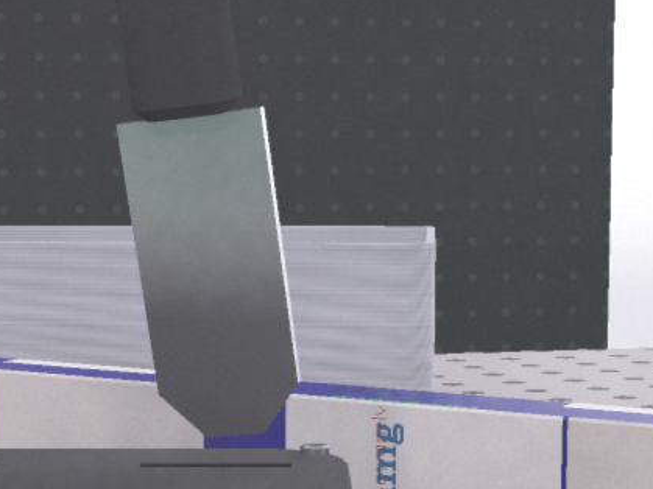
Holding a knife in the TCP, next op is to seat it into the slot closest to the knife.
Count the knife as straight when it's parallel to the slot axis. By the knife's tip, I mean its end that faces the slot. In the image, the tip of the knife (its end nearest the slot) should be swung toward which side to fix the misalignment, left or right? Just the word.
left
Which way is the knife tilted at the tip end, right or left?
Right
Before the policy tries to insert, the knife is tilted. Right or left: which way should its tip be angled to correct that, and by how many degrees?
Left, 7.8 degrees
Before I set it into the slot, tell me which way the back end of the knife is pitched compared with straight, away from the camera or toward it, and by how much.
Toward the camera by 5.9°
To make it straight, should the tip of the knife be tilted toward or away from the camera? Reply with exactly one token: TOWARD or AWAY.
TOWARD
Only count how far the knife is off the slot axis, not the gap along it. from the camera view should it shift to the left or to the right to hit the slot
to the left
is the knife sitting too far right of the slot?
yes
